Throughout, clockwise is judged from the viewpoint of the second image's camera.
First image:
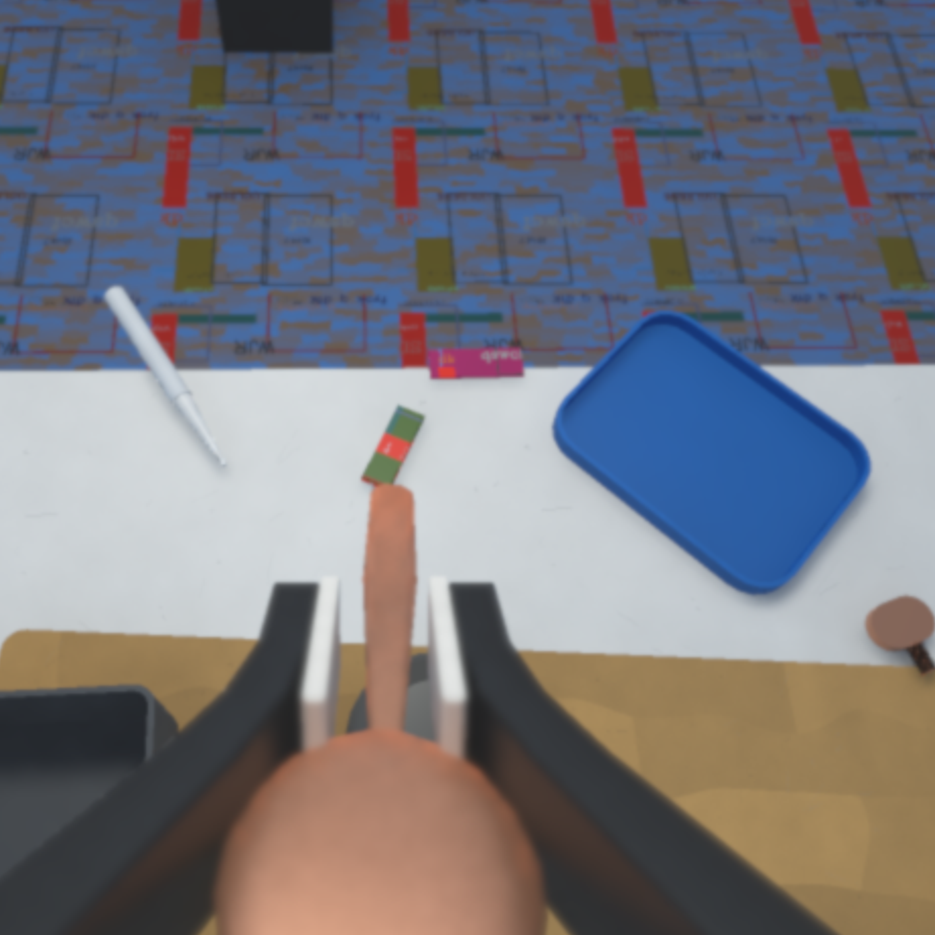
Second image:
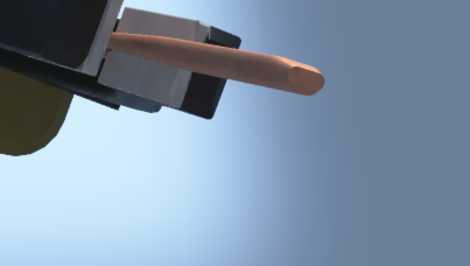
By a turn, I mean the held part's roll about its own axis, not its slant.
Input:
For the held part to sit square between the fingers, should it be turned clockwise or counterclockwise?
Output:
Clockwise
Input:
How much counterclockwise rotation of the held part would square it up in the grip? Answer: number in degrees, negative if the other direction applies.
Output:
-4
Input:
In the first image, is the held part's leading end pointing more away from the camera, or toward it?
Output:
Away
